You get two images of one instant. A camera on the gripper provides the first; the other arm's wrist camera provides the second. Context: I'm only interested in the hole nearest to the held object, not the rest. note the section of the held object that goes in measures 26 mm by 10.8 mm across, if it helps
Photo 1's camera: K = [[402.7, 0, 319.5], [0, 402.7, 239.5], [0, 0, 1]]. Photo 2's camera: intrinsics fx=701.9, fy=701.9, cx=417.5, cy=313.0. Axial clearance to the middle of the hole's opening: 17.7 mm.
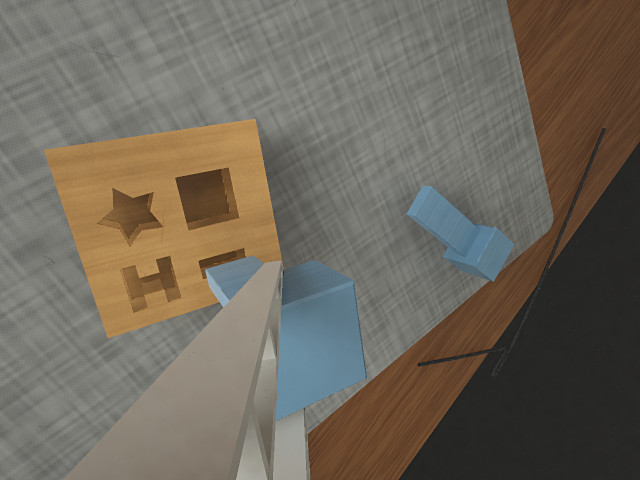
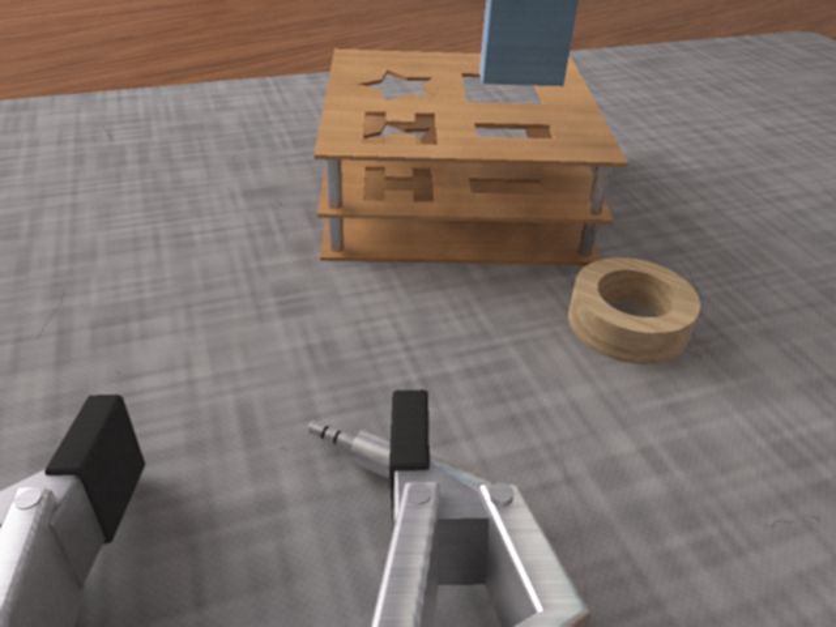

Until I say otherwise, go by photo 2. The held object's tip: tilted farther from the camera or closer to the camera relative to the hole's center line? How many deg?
0°
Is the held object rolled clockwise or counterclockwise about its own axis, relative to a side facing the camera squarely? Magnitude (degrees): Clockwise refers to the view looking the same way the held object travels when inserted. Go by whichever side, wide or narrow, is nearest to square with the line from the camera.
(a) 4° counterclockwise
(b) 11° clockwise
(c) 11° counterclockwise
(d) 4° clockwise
c
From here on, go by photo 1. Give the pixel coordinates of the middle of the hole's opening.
[224, 263]
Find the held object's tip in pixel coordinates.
[232, 271]
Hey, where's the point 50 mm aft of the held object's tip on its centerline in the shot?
[263, 303]
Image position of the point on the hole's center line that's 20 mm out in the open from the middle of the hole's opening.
[233, 272]
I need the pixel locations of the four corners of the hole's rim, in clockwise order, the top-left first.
[198, 260], [244, 247], [248, 265], [202, 279]
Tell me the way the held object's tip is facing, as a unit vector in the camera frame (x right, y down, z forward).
[-0.45, -0.19, 0.87]
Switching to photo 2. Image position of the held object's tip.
[521, 78]
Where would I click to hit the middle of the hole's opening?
[514, 130]
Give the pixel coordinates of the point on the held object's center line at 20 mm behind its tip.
[529, 14]
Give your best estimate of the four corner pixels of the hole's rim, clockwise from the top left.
[474, 122], [549, 124], [555, 138], [476, 136]
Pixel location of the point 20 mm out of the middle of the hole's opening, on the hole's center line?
[522, 71]
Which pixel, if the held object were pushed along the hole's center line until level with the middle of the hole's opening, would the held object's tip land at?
[514, 130]
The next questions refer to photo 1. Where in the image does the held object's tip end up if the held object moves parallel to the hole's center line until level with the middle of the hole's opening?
[224, 263]
